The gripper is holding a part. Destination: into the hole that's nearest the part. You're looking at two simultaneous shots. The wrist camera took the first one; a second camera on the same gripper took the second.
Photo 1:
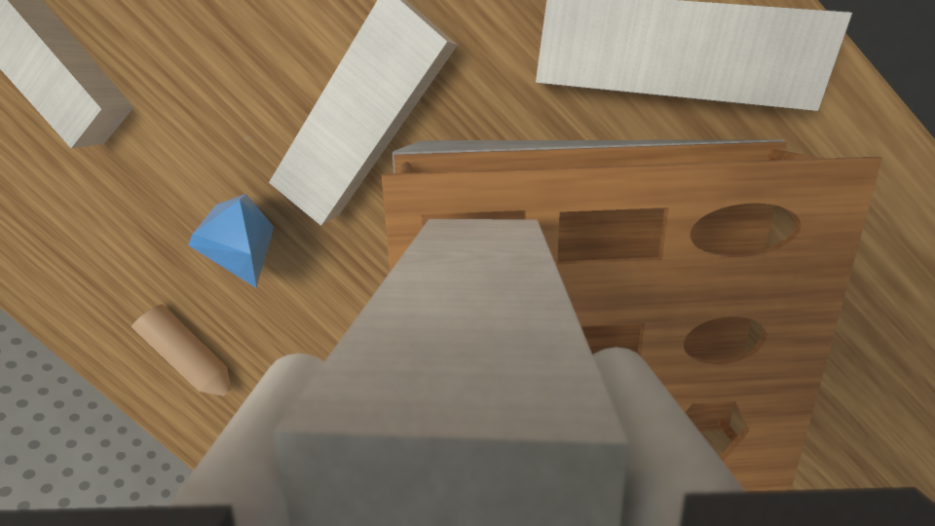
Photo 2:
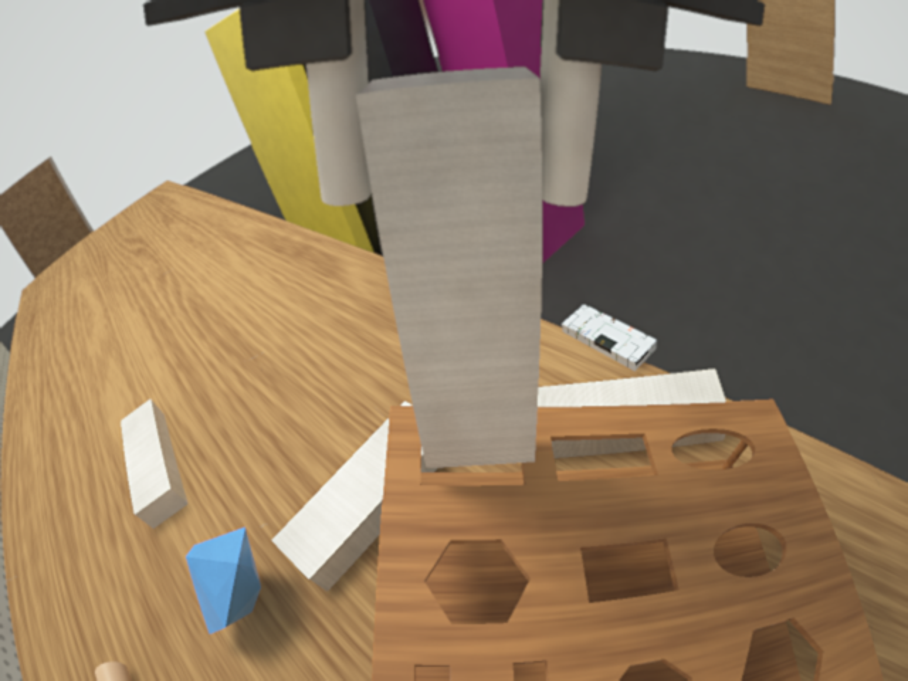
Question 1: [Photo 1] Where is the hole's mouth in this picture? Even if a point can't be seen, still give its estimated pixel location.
(474, 242)
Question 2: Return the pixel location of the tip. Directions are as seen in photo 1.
(482, 250)
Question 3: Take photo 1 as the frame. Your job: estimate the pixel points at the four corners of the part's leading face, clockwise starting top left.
(429, 218), (537, 219), (534, 281), (430, 279)
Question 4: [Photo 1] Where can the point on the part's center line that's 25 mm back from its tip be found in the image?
(479, 271)
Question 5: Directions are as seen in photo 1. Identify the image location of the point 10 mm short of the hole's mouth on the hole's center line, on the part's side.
(477, 250)
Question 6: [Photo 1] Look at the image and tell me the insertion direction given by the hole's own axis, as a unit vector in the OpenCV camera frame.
[-0.06, -0.35, 0.94]
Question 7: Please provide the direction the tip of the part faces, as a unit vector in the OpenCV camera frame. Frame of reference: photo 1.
[0.06, -0.28, 0.96]
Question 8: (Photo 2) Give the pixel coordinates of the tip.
(479, 440)
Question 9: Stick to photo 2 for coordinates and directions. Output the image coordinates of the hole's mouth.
(472, 459)
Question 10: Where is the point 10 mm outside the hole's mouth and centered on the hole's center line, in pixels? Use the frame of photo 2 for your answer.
(473, 444)
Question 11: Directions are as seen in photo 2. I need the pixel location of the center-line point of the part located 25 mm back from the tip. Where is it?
(475, 391)
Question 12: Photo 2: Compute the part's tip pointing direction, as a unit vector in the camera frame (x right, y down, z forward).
[0.09, 0.78, 0.62]
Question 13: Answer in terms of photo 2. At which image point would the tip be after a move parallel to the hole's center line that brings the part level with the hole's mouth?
(476, 457)
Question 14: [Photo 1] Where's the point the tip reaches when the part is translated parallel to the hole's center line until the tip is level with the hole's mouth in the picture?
(479, 240)
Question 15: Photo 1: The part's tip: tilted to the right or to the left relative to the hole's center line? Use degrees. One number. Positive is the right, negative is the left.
6
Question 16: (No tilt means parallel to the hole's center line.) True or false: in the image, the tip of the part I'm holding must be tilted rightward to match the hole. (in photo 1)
False
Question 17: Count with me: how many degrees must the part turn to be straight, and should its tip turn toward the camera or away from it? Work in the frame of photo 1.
6 degrees, toward the camera.
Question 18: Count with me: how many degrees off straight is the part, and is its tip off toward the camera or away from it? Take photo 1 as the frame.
6 degrees, away from the camera.
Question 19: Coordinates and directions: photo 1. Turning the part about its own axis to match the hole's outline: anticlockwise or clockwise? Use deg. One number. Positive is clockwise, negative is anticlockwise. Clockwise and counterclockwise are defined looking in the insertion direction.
-1
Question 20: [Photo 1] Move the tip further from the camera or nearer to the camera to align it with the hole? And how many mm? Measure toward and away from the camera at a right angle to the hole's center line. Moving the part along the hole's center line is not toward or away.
0 mm
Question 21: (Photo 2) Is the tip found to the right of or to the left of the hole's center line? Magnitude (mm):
right, 2 mm
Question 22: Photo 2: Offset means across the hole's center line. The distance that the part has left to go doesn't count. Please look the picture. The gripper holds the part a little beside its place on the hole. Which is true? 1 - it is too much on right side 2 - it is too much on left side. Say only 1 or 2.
1
